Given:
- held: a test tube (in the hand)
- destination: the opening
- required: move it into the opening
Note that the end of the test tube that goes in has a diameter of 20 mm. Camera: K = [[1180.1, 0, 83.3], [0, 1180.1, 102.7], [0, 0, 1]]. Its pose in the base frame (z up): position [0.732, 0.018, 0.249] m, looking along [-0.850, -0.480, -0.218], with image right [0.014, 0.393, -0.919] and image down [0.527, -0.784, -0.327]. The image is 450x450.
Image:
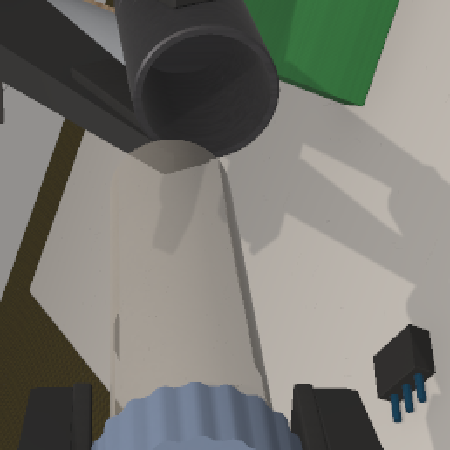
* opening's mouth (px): [206, 95]
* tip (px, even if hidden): [169, 189]
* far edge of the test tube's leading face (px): [182, 234]
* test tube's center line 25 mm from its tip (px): [177, 273]
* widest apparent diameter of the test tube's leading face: 108 px
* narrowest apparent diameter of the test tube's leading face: 93 px
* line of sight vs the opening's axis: 25.9 deg
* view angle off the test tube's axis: 29.4 deg
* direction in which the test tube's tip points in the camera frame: [0.02, -0.42, 0.91]
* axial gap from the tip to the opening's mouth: 1 mm
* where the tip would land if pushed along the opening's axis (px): [168, 186]

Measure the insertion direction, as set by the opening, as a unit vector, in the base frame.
[-0.99, -0.12, -0.02]

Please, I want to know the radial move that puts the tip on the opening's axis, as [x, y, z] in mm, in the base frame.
[-2.2, 17.5, 1.4]

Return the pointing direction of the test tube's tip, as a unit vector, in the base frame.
[-0.99, -0.09, -0.08]

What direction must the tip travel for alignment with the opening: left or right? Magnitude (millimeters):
right, 10 mm

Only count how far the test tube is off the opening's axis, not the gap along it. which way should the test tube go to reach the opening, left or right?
right

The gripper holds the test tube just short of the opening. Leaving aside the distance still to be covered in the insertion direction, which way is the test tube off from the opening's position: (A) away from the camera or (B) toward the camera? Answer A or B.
A

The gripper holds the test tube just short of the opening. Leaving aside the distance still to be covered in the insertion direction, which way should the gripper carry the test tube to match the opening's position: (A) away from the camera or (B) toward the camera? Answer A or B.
B

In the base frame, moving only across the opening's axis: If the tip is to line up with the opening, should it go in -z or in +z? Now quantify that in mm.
+z, 1 mm

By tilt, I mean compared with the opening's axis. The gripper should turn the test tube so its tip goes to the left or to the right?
So the tip goes to the left.

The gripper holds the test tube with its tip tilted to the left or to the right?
The tip is tilted to the right.

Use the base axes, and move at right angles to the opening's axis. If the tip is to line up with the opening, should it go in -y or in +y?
+y
